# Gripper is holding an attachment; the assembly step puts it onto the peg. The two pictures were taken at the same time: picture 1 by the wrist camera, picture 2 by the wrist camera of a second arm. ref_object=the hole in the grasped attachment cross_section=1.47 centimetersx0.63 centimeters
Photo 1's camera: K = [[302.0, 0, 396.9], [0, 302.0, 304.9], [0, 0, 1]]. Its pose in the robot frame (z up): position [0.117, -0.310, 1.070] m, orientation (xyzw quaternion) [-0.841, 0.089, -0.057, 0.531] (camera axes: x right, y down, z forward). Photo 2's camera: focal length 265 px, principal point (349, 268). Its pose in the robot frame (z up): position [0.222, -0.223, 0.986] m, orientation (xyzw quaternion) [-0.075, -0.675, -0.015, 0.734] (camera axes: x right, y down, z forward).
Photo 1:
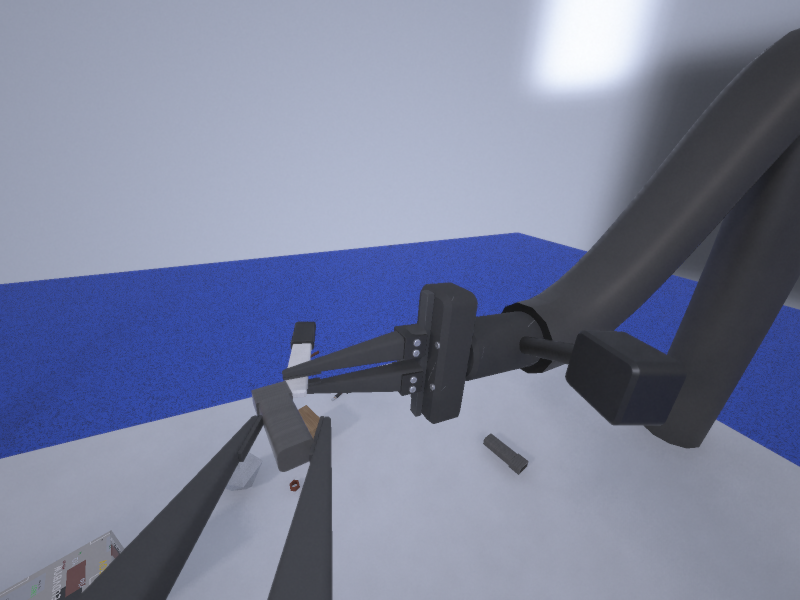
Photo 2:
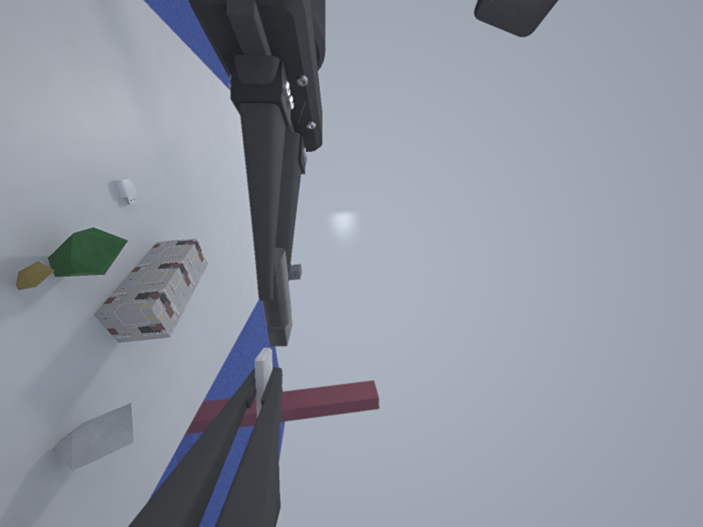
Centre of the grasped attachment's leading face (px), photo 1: (269, 392)
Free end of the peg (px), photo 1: (294, 395)
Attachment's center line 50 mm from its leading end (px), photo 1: (297, 455)
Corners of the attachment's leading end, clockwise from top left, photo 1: (251, 390), (285, 380), (287, 394), (253, 404)
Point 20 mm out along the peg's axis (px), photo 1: (290, 419)
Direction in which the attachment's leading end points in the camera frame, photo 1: [-0.56, -0.30, 0.77]
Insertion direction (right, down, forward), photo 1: [-0.21, -0.34, 0.92]
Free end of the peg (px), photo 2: (263, 352)
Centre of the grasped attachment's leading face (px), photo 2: (281, 335)
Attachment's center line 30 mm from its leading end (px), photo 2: (275, 290)
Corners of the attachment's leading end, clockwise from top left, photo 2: (276, 324), (292, 324), (287, 347), (269, 347)
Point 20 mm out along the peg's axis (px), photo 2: (262, 314)
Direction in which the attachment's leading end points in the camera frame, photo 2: [-0.02, 0.88, 0.48]
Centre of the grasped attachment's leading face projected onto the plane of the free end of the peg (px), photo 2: (282, 343)
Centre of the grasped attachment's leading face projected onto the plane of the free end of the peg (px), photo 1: (271, 387)
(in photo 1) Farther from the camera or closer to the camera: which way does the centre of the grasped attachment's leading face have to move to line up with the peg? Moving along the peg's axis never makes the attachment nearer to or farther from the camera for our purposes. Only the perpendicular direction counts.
Farther
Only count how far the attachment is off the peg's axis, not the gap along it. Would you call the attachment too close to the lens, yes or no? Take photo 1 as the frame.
Yes
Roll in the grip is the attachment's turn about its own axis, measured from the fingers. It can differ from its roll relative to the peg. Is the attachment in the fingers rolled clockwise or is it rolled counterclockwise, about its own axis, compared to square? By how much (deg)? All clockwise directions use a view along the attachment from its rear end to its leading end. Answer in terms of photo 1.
0 deg
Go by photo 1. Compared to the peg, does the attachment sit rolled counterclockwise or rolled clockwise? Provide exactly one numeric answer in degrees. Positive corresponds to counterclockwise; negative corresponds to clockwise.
1
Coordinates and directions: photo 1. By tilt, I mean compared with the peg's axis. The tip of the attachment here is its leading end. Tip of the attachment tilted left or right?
Left
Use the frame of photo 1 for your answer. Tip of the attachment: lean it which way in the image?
Right
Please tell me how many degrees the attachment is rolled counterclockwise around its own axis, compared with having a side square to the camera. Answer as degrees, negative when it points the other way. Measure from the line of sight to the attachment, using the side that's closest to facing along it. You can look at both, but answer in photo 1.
-12
